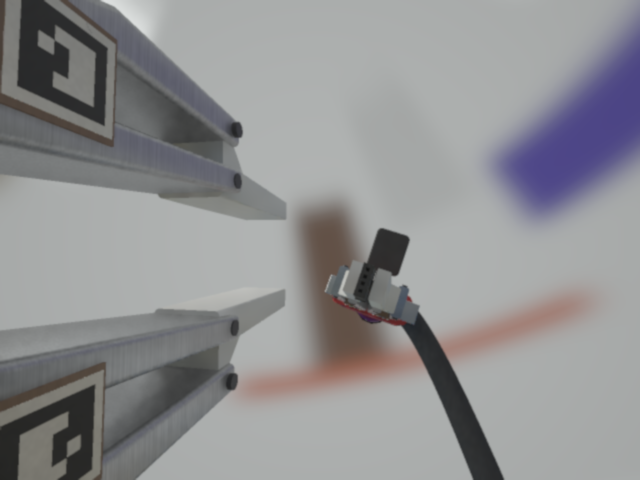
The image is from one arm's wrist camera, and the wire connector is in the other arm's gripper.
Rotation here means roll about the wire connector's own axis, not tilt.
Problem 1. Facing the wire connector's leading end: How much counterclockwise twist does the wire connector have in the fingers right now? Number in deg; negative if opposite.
0
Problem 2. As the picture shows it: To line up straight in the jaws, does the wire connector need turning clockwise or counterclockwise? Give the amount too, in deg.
0 degrees
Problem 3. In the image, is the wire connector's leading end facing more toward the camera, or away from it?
toward
